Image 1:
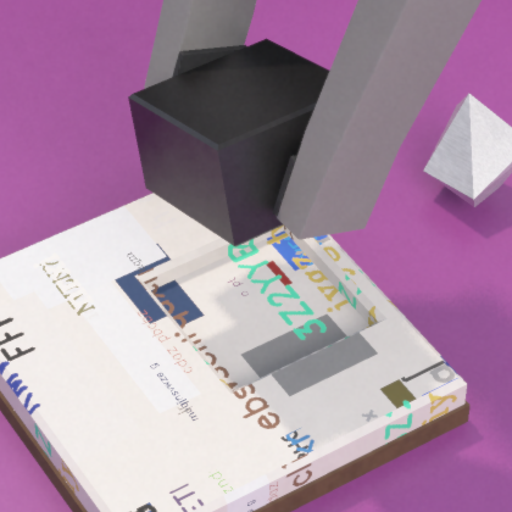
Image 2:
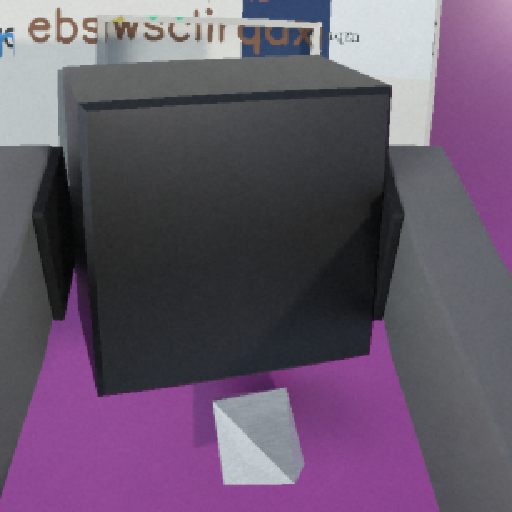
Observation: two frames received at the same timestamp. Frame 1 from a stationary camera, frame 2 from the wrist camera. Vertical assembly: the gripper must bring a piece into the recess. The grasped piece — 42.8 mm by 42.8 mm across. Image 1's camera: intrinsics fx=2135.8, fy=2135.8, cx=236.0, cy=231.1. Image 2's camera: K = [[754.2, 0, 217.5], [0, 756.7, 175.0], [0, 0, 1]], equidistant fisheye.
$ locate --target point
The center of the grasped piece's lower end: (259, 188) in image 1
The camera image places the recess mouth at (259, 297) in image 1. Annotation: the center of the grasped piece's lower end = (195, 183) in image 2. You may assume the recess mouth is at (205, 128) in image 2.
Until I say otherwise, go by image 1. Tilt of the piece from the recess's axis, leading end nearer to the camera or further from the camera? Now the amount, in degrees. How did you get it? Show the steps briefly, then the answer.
Leading end at (259, 188)
20 mm back along its center line: (248, 118)
If it were straight, that would be at (260, 130)
The difference has a component of 14.4 px further from the camera
At about 2.71 px/mm, that's 14.4 / 2.71 = 5.3 mm
Its rear end leans asin(5.3 / 20) = 15° that way, so its leading end points nearer to the camera
Answer: 15° nearer
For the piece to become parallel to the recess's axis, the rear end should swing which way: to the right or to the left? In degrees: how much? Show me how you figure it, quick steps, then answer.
Leading end at (259, 188)
20 mm back along its center line: (248, 118)
If it were straight, that would be at (260, 130)
The difference has a component of 12.7 px to the left
At about 4.01 px/mm, that's 12.7 / 4.01 = 3.2 mm
Its rear end leans asin(3.2 / 20) = 9° that way, so its leading end points to the right
Answer: 9° right
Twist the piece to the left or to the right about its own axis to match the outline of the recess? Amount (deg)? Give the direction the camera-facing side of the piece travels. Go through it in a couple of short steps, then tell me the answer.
Across its leading end, its midline runs from (192, 218) to (325, 159)
Matched to the recess, that would run from (191, 217) to (326, 159)
So it's rolled about 2° to the right
Answer: 2° left
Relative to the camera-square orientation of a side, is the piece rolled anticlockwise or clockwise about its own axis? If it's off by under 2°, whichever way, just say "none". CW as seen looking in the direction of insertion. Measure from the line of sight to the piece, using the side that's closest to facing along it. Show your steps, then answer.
Across its leading end, its midline runs from (192, 218) to (325, 159)
Square to the camera, that would run from (180, 201) to (339, 175)
So it's rolled about 29° anticlockwise
Answer: Anticlockwise
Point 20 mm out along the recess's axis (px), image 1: (260, 245)
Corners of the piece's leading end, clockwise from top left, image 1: (151, 191), (281, 134), (371, 185), (236, 246)
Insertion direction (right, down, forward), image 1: [0.00, 0.70, 0.71]
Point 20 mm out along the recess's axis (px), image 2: (199, 152)
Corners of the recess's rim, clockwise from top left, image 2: (103, 22), (314, 29), (301, 229), (105, 220)
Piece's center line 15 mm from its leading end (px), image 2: (218, 214)
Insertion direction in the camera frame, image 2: [0.04, -0.29, 0.95]
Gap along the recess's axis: 40.4 mm
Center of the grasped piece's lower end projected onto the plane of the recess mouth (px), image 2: (208, 127)
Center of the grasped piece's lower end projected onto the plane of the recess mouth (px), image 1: (258, 295)
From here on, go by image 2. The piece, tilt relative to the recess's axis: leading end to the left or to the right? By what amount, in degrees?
18° left
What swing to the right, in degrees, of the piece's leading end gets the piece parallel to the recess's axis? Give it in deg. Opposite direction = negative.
18
